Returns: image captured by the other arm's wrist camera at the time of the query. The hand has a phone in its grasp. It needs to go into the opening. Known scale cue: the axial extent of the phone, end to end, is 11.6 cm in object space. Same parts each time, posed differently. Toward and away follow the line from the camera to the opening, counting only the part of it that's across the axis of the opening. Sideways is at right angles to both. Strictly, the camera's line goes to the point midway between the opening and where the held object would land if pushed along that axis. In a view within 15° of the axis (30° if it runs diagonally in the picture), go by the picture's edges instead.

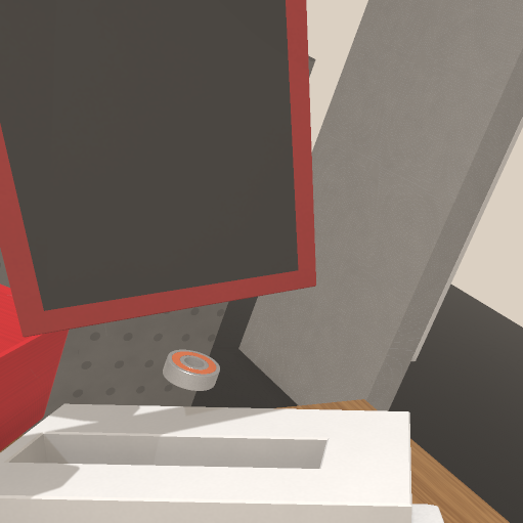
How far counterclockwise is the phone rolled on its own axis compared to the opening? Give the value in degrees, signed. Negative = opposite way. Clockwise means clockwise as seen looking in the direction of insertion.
30

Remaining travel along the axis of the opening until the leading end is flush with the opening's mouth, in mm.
32 mm

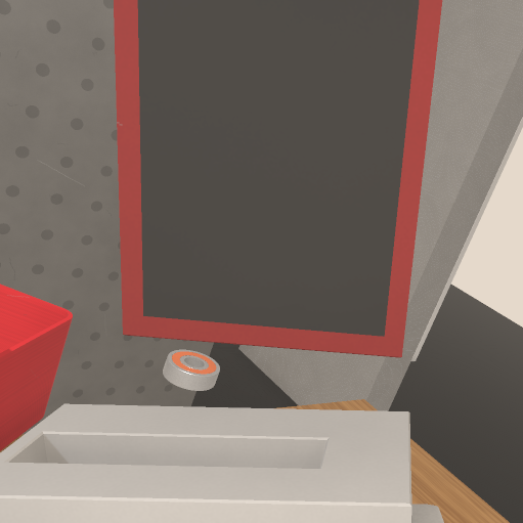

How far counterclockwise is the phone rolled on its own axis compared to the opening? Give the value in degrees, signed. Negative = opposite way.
3

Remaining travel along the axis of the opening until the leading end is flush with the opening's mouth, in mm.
23 mm

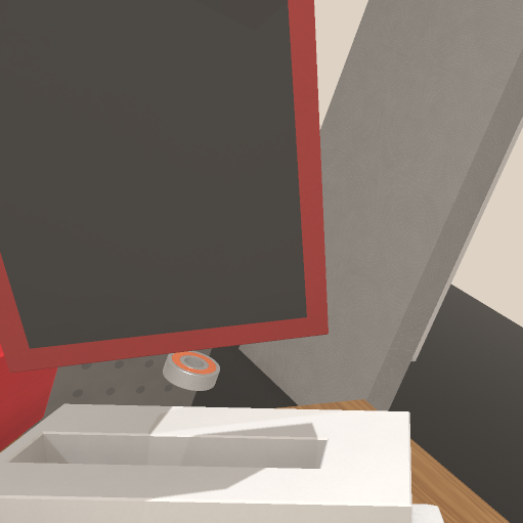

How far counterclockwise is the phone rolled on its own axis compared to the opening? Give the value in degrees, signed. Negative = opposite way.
16

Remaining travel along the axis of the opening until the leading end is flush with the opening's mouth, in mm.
26 mm

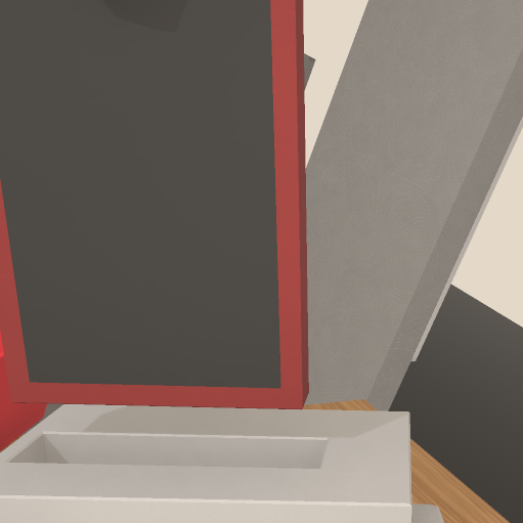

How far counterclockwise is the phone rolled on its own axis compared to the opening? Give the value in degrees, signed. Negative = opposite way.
0

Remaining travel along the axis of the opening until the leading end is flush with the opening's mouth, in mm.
12 mm

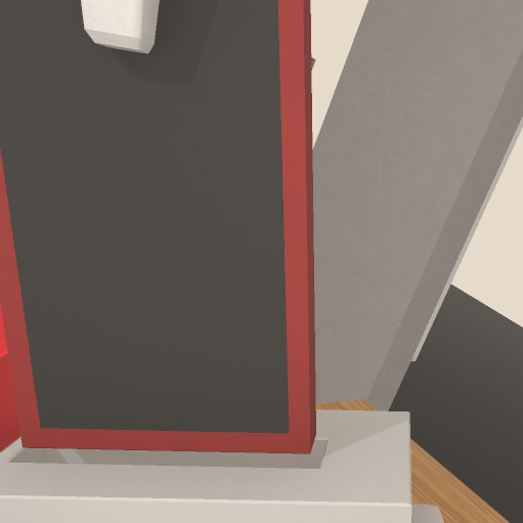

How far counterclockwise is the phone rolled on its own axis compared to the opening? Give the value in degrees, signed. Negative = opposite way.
0

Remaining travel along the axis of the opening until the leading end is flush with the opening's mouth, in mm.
2 mm

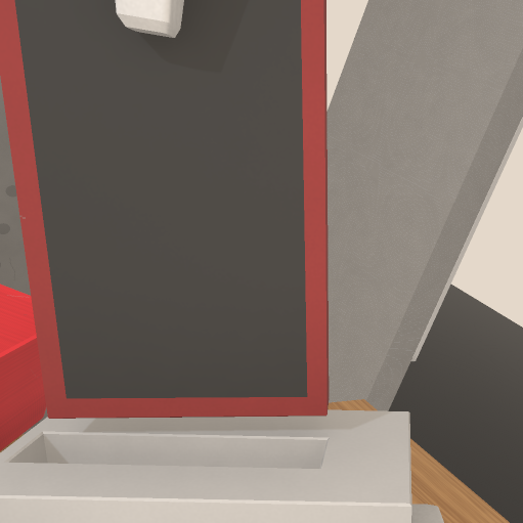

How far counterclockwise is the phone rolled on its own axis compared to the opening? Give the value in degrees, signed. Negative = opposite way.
4

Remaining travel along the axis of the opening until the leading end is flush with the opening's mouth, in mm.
6 mm

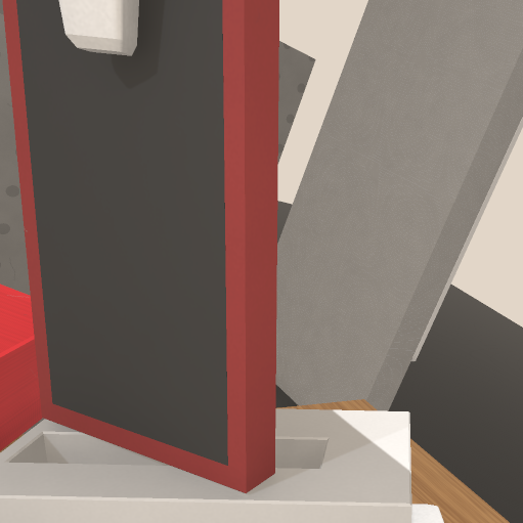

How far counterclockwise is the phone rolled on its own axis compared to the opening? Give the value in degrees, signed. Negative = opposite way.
-27

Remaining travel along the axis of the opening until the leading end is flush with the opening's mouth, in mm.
1 mm

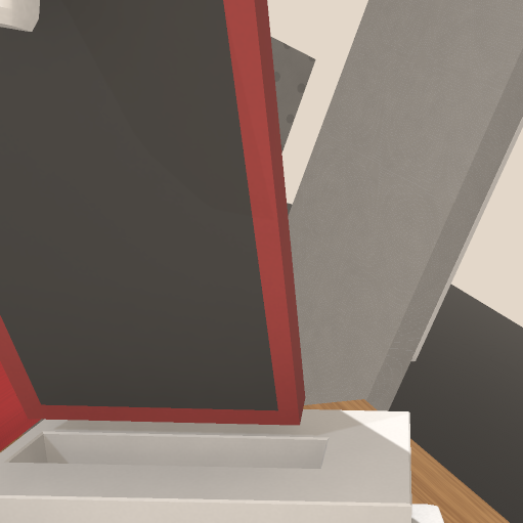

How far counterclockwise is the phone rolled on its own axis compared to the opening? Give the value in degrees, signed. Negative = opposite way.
0

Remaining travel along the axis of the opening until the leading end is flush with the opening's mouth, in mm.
6 mm
